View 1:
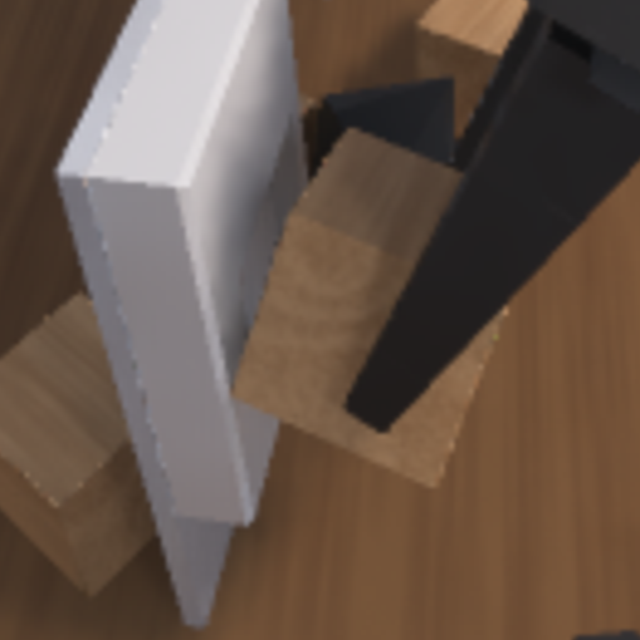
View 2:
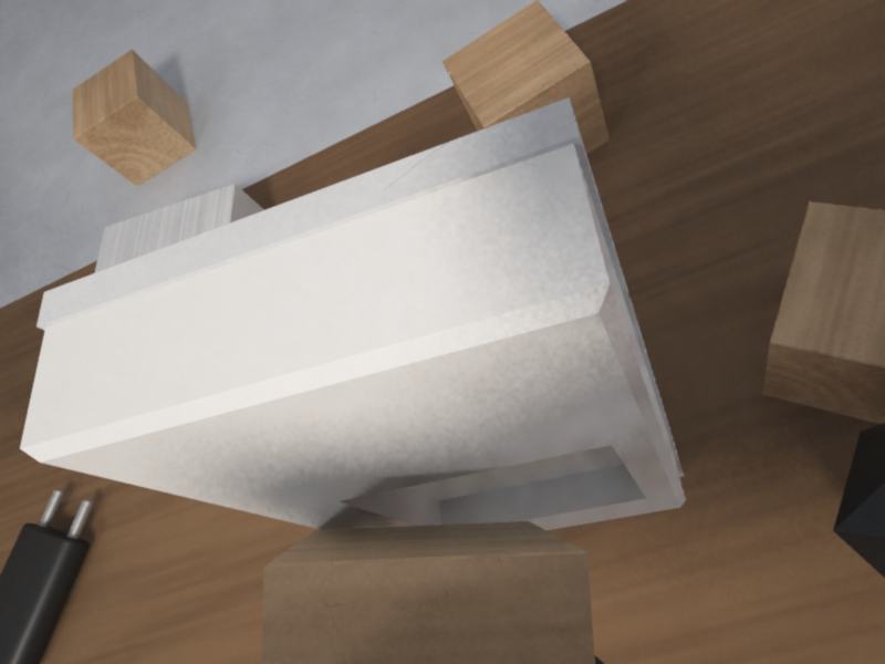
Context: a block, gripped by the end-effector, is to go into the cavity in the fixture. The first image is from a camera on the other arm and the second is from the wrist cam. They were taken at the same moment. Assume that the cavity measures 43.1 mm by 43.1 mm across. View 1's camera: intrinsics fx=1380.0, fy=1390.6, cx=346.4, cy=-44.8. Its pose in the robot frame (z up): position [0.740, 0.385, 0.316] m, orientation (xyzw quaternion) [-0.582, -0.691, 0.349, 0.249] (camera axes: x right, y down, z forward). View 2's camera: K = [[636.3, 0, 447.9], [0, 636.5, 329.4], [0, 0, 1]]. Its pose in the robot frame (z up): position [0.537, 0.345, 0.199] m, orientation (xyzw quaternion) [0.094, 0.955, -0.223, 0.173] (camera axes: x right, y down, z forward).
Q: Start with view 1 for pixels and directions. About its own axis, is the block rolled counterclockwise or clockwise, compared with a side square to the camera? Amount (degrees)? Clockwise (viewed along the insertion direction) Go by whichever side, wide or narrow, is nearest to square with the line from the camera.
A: counterclockwise, 31.3°
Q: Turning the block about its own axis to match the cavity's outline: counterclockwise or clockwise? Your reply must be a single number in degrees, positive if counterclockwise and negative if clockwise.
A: 23.9
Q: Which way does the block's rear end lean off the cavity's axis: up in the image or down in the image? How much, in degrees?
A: down, 15.5°
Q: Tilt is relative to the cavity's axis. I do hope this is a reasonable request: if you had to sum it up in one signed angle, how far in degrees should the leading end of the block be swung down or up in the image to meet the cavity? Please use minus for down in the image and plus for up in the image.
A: -15.5°
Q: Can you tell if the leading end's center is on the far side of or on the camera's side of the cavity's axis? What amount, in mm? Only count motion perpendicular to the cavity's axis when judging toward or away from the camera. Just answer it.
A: camera's side, 18 mm
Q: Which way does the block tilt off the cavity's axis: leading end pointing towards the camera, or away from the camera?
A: towards
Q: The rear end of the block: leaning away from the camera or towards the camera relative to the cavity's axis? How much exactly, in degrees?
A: away, 5.1°
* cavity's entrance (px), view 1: (277, 259)
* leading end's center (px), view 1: (291, 255)
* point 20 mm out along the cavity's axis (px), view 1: (372, 271)
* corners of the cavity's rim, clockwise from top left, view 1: (292, 110), (308, 244), (262, 410), (239, 277)
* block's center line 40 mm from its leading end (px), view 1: (485, 338)
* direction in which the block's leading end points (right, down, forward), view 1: [-0.92, -0.36, 0.16]
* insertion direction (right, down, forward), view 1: [-0.98, -0.08, 0.19]
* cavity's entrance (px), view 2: (508, 499)
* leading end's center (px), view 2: (425, 538)
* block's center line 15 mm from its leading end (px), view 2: (427, 642)
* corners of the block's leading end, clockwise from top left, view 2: (263, 564), (314, 529), (530, 520), (586, 550)
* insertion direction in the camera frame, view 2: [-0.10, -0.88, 0.46]
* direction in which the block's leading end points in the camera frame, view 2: [-0.03, -0.98, 0.20]
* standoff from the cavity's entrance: 7 mm
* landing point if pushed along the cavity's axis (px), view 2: (421, 495)
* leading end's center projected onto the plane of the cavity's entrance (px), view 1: (258, 250)
